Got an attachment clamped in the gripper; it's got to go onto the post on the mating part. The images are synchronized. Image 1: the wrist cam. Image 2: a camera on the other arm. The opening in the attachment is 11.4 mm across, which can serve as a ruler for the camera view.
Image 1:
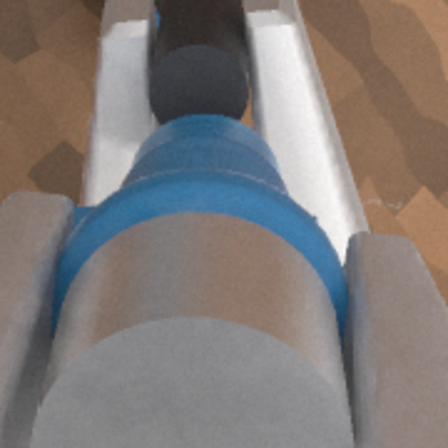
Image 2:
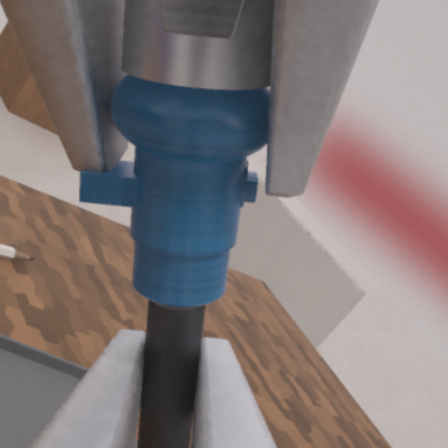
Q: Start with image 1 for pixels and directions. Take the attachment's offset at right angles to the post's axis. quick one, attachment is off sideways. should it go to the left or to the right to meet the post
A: to the left
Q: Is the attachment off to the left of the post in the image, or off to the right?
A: It's off to the right.
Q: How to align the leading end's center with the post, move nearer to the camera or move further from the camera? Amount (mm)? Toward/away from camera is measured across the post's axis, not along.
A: 7.9 mm nearer
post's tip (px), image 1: (198, 93)
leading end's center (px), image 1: (204, 186)
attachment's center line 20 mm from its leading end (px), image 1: (201, 267)
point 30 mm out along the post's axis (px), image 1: (191, 199)
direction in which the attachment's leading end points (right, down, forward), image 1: [0.03, -0.30, 0.96]
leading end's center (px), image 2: (178, 285)
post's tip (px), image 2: (177, 296)
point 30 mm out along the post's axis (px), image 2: (193, 133)
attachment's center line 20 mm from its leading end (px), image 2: (189, 170)
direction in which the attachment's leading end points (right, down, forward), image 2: [-0.09, 0.91, 0.41]
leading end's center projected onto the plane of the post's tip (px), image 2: (175, 317)
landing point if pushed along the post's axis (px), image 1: (205, 165)
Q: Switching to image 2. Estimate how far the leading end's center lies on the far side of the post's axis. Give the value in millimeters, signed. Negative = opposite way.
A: -8.0
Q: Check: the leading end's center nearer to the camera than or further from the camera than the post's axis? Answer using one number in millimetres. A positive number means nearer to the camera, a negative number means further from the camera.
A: 8.0
